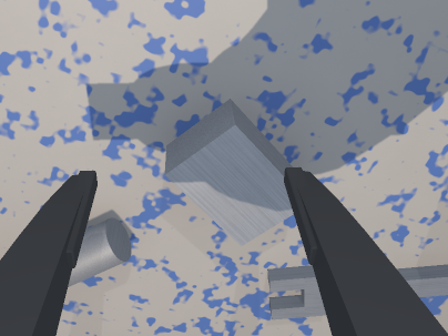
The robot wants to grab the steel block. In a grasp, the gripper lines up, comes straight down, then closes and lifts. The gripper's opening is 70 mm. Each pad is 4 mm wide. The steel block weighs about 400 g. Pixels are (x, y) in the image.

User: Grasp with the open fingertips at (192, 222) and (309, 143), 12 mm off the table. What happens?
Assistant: It's held firmly, and lifts cleanly.
